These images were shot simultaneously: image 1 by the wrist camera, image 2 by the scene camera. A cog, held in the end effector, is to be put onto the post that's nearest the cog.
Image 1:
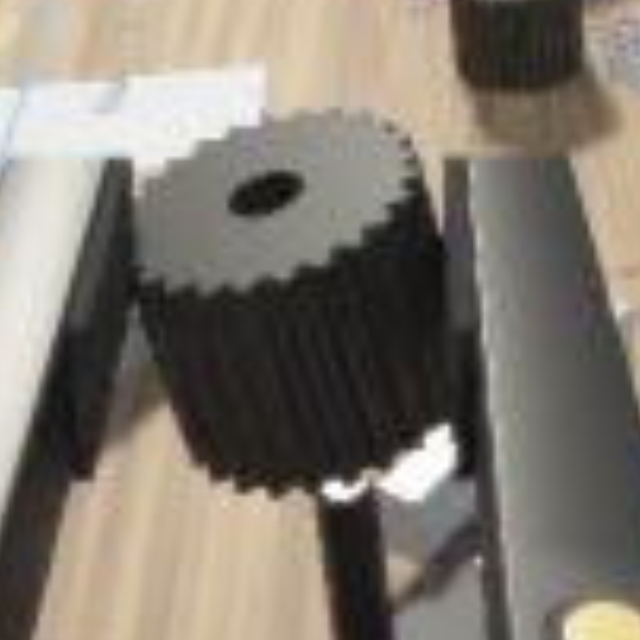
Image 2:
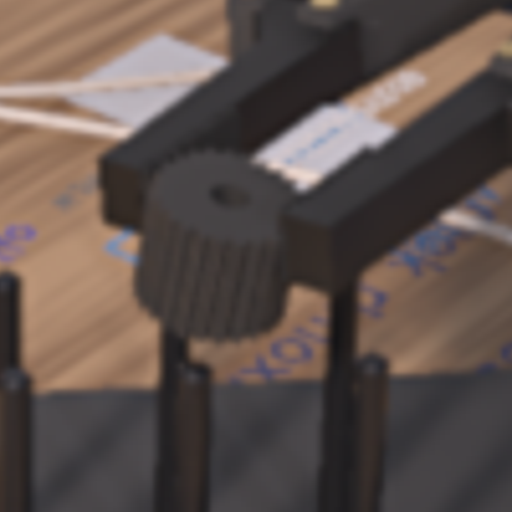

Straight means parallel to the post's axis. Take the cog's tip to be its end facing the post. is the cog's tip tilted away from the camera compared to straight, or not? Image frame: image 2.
yes

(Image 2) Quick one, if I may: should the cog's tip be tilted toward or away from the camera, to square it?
Toward

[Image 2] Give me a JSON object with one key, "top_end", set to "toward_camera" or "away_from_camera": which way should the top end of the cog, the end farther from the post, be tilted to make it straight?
{"top_end": "away_from_camera"}

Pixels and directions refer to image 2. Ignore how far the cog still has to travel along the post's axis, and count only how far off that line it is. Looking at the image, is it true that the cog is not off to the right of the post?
No

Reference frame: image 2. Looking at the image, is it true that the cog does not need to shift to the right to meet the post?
Yes

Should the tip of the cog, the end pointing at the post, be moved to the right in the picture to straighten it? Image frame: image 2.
Yes

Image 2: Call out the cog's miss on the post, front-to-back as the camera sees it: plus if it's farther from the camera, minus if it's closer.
+2.4 mm

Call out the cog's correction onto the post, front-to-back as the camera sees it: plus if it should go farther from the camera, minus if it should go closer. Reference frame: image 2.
-2.4 mm
